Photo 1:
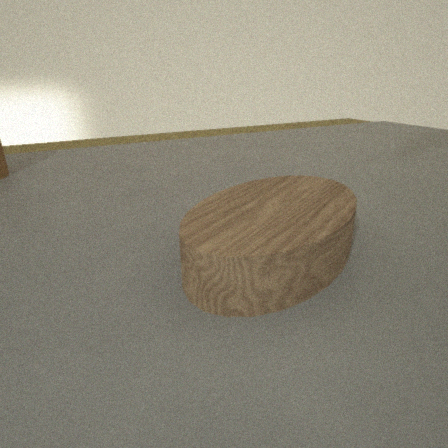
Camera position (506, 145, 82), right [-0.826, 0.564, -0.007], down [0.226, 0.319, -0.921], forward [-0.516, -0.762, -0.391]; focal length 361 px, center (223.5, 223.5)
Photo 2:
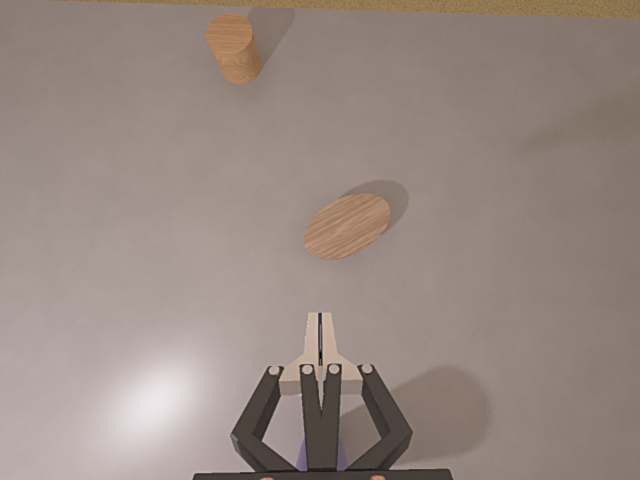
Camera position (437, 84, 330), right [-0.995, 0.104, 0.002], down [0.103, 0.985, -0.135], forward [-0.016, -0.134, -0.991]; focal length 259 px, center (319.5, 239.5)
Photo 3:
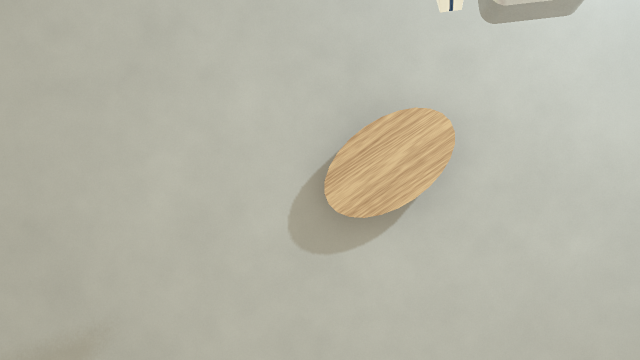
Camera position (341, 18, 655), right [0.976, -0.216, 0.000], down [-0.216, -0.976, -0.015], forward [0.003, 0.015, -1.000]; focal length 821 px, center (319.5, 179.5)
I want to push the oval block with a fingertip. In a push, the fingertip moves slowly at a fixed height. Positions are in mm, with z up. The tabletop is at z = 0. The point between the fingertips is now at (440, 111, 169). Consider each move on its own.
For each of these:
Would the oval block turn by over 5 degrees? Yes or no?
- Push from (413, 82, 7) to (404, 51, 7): No
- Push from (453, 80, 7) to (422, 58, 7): No
